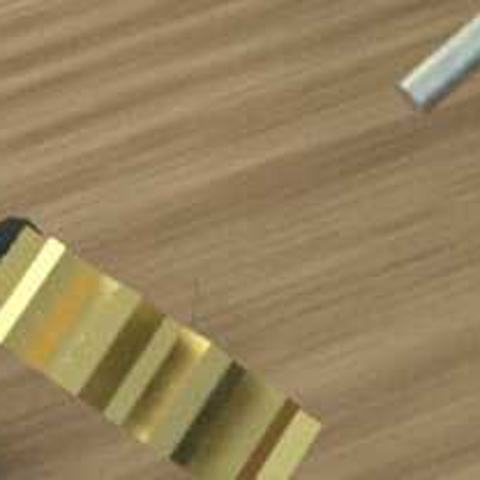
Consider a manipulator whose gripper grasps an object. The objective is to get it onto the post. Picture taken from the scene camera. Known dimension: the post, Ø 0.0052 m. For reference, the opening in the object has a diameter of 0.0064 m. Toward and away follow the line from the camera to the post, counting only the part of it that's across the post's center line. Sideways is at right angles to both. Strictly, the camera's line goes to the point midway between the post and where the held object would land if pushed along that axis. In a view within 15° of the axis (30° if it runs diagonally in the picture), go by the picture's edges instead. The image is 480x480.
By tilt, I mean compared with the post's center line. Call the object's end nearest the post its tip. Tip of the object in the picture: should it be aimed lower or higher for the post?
lower
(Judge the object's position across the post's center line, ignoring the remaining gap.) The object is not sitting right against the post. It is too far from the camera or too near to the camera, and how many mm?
Too near to the camera, by 2 mm.
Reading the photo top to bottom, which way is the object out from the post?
Toward the bottom
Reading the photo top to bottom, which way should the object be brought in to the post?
Toward the top
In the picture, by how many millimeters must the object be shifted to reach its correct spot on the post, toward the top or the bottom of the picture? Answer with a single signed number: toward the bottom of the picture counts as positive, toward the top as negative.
-2 mm
